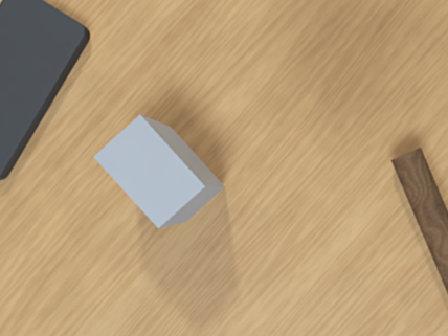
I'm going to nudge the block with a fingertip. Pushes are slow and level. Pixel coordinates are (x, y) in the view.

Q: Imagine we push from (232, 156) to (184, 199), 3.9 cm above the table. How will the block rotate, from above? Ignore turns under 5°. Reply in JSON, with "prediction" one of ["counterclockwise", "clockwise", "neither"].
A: {"prediction": "clockwise"}
